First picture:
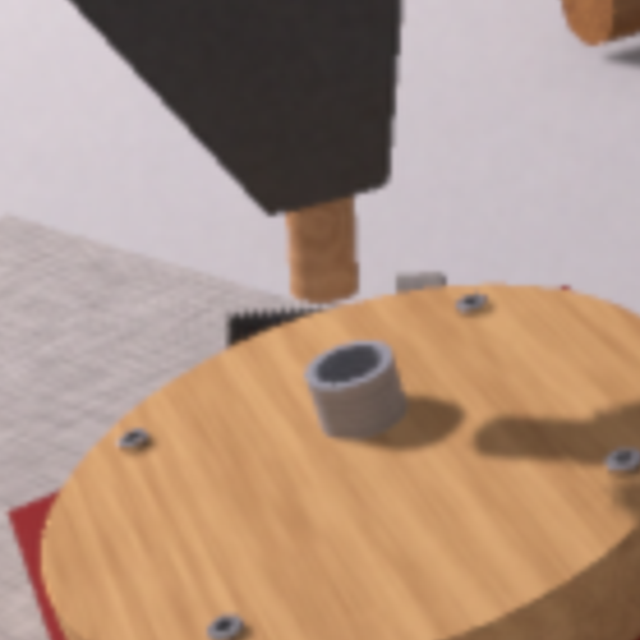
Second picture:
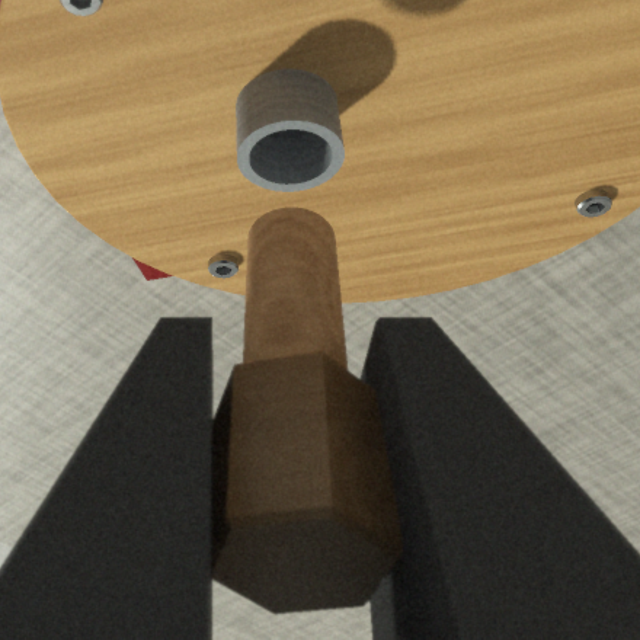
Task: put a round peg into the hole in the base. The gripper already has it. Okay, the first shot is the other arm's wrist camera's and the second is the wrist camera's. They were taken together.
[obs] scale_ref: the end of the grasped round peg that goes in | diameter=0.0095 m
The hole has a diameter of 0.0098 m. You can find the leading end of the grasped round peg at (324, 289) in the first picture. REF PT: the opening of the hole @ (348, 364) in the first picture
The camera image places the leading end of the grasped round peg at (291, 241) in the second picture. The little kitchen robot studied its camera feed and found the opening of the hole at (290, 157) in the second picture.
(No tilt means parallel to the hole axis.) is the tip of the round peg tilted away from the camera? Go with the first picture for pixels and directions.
no

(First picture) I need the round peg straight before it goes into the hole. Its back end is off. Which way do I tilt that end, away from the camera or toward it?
Toward the camera.

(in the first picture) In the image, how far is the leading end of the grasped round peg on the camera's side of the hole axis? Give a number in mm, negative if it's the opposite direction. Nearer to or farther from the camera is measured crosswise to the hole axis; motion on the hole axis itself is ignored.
-0.7

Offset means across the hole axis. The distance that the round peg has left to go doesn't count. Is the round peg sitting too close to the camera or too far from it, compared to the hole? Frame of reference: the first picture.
Too far

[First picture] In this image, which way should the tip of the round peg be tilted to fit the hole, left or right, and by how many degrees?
Right, 13.1 degrees

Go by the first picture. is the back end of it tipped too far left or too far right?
right

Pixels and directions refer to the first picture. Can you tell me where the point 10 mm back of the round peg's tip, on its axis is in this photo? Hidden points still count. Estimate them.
(321, 221)

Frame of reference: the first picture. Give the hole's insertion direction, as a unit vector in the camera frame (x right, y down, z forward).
[0.27, 0.86, 0.43]

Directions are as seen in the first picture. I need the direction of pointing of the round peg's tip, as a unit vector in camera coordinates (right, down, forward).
[0.06, 0.92, 0.39]

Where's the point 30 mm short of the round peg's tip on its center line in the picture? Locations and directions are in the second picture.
(298, 504)

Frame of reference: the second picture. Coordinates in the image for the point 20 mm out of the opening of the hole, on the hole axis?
(303, 307)

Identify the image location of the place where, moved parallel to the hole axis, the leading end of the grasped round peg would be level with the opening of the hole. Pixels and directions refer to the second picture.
(285, 158)

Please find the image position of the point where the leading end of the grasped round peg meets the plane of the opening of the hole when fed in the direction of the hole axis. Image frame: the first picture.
(347, 362)

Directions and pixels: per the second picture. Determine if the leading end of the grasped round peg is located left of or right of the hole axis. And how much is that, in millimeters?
left, 0.7 mm

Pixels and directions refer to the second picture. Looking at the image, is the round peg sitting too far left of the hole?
Yes
